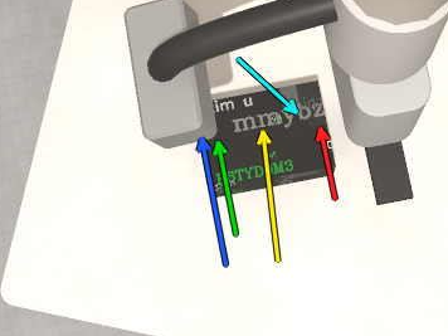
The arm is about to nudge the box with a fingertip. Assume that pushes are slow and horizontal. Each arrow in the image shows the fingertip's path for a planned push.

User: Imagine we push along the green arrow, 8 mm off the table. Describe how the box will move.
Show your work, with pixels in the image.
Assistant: The push goes from [236, 234] to [218, 142].
In the image, it goes mostly up.
The center of mass is at [263, 140].
The push's line passes left of the center of mass.
Pushing up, left of the center of mass, turns it clockwise.
Answer: It slides, and turns clockwise by about 40° (seen from above).
